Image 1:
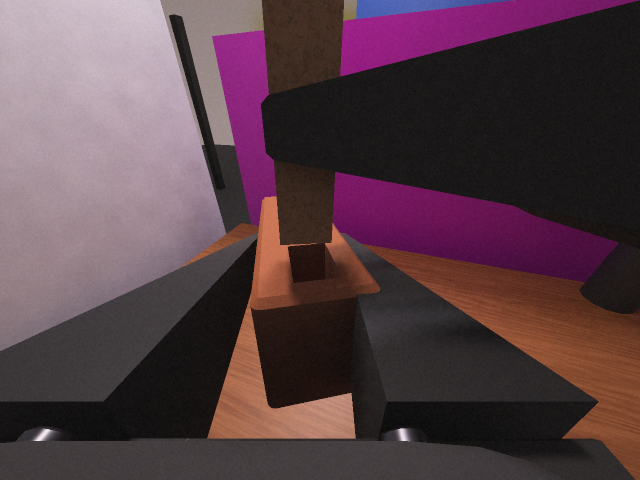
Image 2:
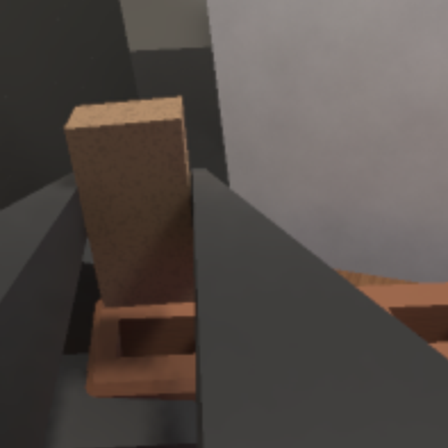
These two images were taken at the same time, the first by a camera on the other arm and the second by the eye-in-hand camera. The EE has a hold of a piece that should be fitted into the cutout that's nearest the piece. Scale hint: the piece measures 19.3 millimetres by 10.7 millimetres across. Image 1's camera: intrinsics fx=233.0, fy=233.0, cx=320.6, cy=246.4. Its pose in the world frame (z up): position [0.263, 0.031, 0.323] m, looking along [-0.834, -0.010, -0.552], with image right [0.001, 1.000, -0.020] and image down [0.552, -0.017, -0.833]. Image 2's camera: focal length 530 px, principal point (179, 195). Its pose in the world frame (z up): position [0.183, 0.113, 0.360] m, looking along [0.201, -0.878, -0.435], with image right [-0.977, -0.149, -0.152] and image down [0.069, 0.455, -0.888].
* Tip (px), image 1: (303, 224)
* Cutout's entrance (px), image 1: (311, 259)
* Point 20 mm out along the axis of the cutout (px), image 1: (309, 185)
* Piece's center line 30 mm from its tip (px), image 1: (300, 72)
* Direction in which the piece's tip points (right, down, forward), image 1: [-0.02, 0.86, 0.50]
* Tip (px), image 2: (153, 287)
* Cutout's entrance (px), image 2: (164, 335)
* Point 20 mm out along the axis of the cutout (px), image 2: (161, 257)
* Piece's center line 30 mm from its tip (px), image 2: (132, 156)
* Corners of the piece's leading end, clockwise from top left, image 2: (110, 275), (199, 268), (200, 301), (103, 308)
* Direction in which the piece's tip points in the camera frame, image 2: [0.10, 0.87, 0.48]
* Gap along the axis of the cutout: 11.1 mm
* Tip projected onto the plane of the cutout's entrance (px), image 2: (155, 328)
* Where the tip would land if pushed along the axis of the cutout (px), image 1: (304, 264)
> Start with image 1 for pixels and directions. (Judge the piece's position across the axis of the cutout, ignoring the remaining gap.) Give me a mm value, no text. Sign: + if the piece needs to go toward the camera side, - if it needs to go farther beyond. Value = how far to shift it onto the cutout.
-2.2
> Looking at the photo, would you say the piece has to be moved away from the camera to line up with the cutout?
Yes
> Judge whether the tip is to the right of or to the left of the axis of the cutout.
Left
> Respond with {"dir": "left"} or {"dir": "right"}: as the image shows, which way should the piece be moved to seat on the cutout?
{"dir": "right"}
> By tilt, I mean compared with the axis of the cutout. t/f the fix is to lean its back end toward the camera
false
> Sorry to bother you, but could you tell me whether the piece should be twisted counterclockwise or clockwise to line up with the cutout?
Counterclockwise
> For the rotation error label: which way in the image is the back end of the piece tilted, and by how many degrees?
Right, 2°
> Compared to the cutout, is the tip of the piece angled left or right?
Left.
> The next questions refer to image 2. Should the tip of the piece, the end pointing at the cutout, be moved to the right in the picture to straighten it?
No
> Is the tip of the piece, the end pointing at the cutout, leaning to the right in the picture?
Yes
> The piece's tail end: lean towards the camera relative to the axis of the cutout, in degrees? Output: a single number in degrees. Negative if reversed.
1
